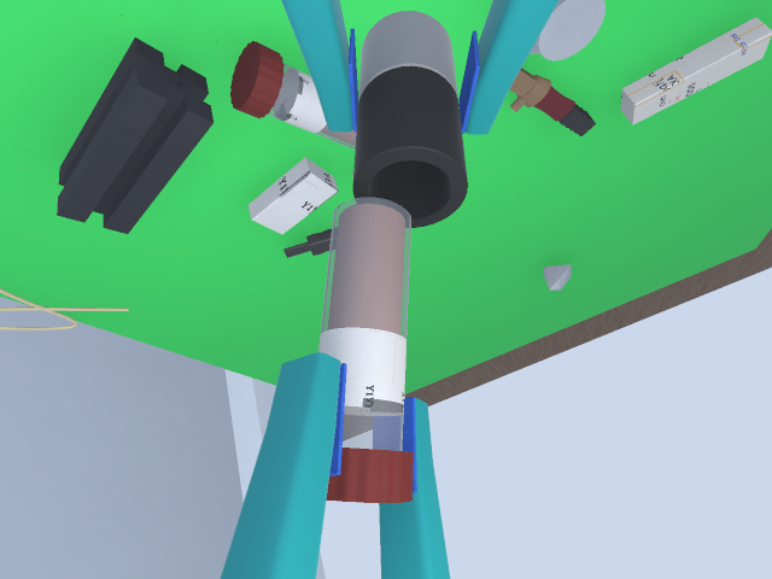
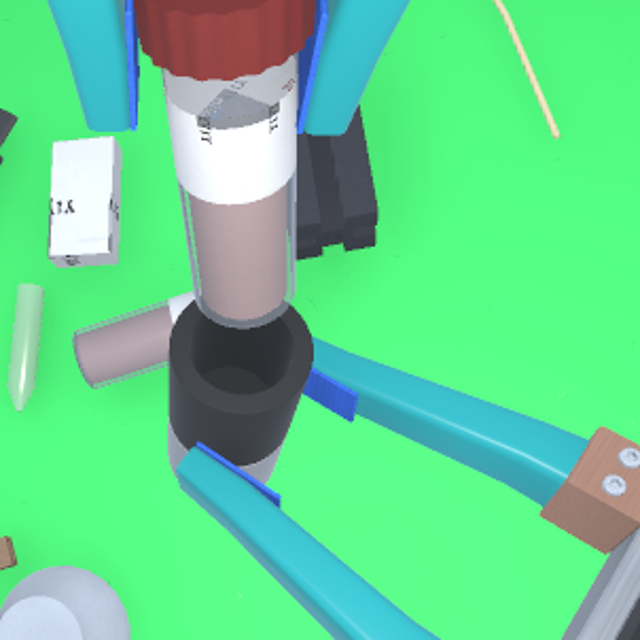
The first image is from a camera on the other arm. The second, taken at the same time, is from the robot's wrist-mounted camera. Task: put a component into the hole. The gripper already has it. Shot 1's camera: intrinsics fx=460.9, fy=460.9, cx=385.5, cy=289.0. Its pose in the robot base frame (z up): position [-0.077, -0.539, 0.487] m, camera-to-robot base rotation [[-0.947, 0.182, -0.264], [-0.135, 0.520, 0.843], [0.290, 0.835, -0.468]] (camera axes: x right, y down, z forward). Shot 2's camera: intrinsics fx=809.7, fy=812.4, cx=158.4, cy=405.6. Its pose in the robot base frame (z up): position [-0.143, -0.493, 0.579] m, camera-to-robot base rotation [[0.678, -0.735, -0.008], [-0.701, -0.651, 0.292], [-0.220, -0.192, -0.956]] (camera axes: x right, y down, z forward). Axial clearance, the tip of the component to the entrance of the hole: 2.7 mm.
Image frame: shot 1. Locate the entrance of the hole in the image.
(410, 192)

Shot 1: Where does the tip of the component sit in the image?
(372, 215)

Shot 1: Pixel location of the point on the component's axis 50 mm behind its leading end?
(359, 389)

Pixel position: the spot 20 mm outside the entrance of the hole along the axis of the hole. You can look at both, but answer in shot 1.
(411, 249)

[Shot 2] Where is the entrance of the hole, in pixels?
(241, 346)

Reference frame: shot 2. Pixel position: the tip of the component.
(244, 291)

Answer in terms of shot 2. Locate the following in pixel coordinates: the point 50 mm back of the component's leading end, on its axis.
(231, 102)

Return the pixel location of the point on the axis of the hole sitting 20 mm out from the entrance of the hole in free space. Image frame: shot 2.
(250, 299)

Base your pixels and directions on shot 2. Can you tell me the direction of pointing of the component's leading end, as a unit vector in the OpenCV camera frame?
[0.13, 0.54, 0.83]

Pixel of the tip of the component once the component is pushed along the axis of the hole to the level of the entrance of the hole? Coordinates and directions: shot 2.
(243, 297)

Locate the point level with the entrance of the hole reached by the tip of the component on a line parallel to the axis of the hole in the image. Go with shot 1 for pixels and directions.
(372, 208)

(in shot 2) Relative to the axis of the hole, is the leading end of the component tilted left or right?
Right

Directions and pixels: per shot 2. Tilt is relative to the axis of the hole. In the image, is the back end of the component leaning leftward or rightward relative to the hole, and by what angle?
Leftward, 9.0°

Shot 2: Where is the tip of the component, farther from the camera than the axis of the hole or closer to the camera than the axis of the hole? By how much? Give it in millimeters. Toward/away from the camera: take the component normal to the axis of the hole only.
Farther, 12.6 mm

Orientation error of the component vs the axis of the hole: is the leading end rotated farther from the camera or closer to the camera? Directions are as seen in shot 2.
Closer
